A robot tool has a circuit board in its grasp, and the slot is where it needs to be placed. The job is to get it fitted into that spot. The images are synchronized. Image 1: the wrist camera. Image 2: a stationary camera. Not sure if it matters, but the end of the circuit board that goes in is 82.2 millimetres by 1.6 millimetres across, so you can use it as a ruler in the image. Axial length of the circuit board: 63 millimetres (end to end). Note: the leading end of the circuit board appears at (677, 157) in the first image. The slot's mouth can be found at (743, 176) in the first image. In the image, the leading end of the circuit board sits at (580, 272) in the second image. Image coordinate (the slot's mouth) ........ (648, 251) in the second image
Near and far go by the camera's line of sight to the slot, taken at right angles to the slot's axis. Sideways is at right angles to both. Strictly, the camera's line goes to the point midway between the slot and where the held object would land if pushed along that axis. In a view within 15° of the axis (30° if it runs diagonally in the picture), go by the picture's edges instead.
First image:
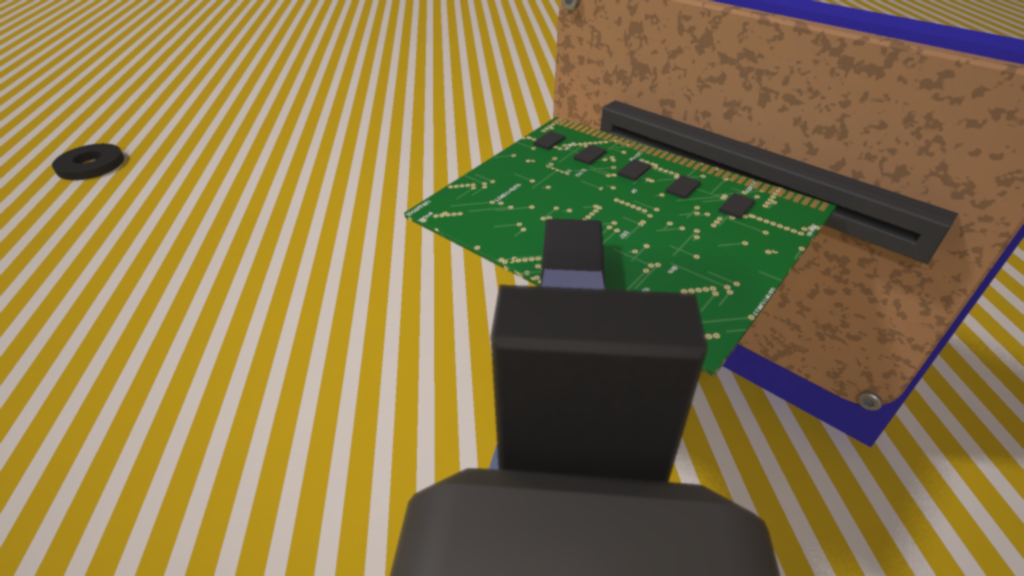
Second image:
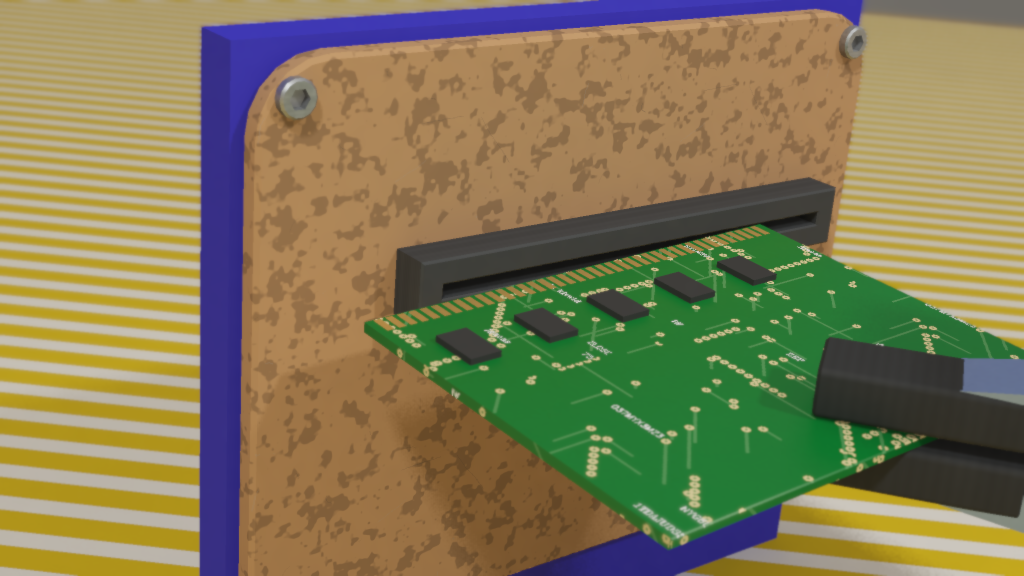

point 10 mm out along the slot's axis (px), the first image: (725, 191)
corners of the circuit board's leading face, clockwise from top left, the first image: (561, 117), (828, 202), (825, 208), (561, 122)
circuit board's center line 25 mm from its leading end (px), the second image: (691, 335)
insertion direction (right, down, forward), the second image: [-0.60, -0.33, 0.73]
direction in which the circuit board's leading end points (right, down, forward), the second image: [-0.62, -0.38, 0.69]
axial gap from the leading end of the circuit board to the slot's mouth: 0.003 m
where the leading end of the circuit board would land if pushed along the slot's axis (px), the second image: (567, 265)
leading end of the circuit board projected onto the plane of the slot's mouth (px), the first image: (683, 153)
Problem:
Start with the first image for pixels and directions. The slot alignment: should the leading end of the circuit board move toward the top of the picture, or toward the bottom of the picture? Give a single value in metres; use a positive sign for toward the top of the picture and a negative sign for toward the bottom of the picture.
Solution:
-0.015
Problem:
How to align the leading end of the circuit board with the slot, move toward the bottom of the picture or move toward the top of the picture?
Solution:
down
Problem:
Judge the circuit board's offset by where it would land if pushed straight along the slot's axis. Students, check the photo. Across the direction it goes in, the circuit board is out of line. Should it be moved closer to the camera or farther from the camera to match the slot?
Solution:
Closer
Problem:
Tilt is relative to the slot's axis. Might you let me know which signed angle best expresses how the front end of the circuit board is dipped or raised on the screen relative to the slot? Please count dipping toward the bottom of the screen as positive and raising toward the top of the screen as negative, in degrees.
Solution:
-3°
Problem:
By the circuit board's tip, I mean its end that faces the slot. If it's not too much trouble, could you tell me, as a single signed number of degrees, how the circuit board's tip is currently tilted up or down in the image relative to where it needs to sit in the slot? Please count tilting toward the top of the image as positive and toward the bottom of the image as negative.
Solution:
+3°
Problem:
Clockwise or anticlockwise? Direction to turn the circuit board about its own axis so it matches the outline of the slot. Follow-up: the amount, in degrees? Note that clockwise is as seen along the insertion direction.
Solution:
clockwise, 1°
